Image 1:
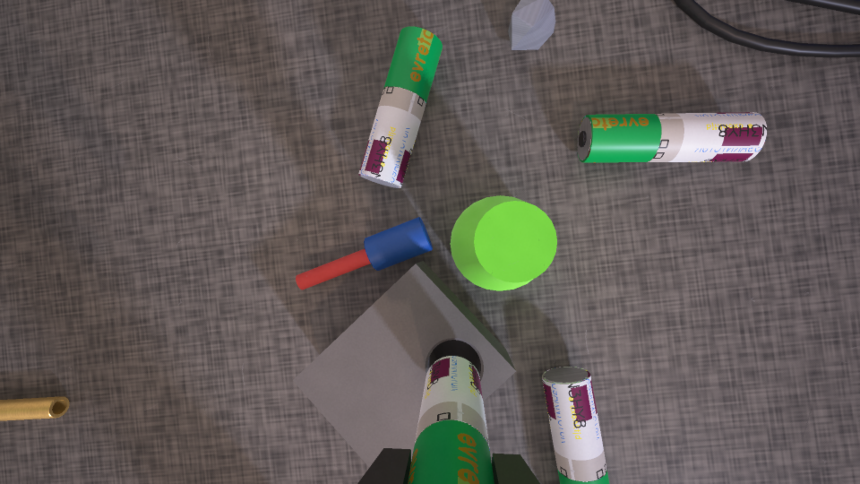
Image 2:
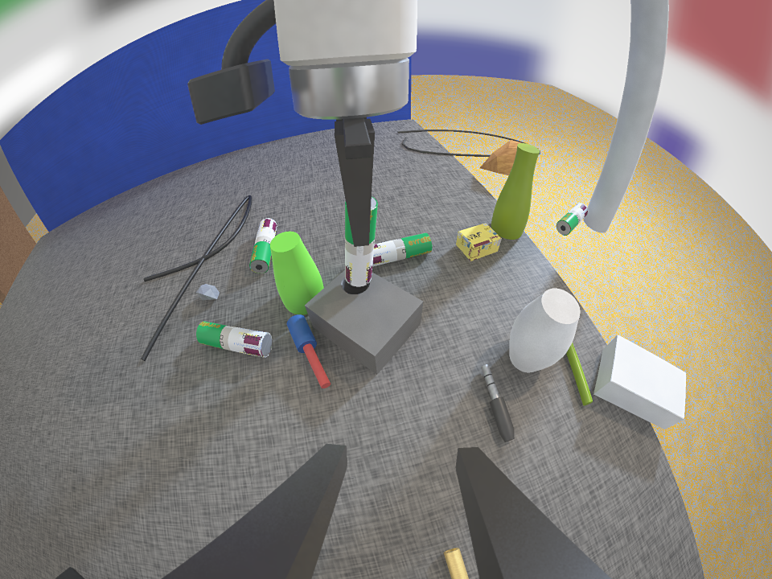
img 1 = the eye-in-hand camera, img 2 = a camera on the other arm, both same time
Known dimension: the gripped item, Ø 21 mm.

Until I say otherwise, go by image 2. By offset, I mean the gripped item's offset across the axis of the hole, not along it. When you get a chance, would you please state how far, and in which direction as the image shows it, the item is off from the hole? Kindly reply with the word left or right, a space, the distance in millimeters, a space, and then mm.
right 3 mm

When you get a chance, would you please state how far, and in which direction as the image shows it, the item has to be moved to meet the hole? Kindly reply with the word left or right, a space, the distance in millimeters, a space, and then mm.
left 3 mm

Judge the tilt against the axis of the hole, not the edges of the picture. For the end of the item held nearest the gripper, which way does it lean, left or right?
right
